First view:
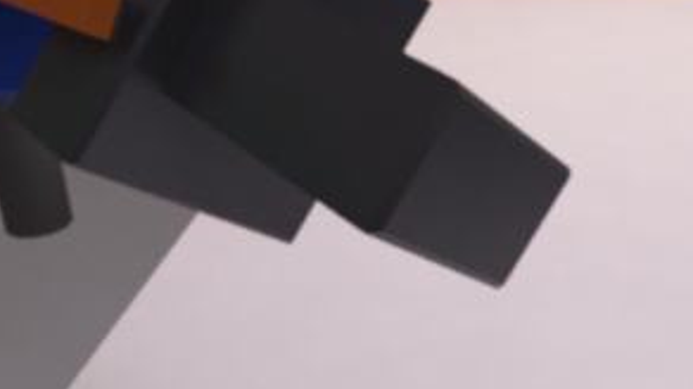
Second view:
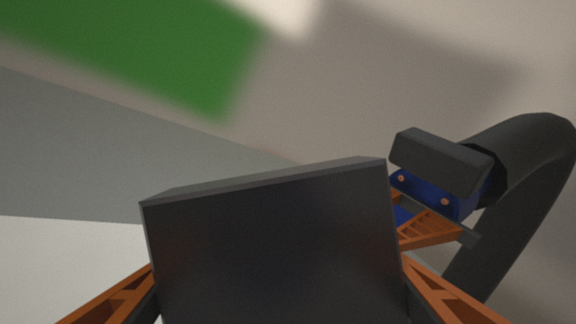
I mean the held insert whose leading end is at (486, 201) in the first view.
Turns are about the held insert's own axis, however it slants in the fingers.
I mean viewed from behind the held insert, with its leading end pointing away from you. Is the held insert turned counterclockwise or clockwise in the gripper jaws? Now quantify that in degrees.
9.7° counterclockwise
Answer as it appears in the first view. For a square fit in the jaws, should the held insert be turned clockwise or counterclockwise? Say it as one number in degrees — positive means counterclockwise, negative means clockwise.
9.7
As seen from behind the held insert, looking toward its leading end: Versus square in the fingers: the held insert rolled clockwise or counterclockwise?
Counterclockwise
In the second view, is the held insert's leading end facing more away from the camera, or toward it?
Away
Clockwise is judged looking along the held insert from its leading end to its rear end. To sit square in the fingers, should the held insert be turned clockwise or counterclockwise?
Counterclockwise
